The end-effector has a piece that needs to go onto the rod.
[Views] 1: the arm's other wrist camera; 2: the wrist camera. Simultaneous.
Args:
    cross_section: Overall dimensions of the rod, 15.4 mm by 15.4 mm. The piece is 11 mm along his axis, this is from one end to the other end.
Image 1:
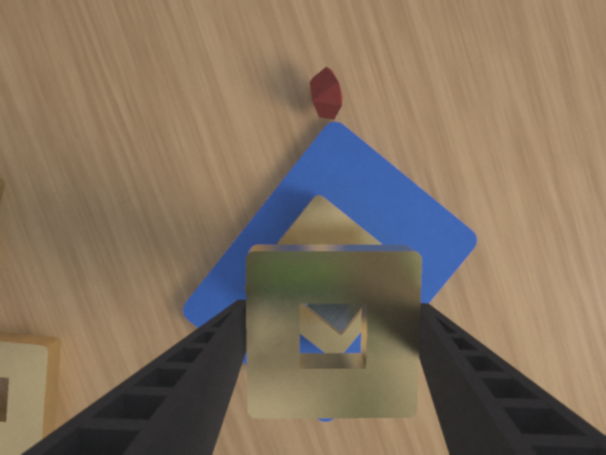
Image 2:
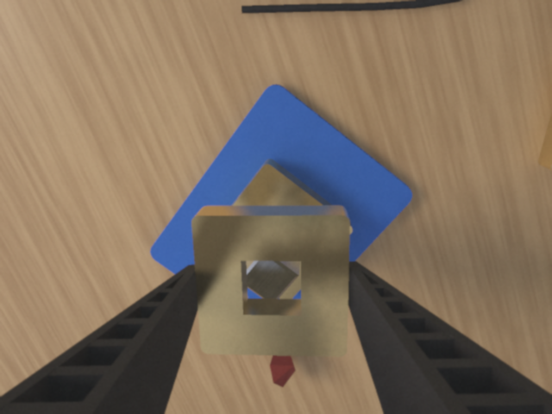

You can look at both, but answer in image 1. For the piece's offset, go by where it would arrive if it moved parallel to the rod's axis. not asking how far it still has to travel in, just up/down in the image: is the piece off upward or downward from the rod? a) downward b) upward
a
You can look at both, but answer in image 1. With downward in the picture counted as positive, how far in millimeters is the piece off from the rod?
+5.1 mm
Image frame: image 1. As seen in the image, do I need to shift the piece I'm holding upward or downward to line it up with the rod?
upward
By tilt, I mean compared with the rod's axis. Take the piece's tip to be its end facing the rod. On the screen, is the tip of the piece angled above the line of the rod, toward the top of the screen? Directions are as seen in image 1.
Yes
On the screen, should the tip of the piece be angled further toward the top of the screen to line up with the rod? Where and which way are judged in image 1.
No
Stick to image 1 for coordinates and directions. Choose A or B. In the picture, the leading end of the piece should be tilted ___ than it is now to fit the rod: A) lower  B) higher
A
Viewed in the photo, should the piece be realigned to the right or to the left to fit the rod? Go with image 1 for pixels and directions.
Right
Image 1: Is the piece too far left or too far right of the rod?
left
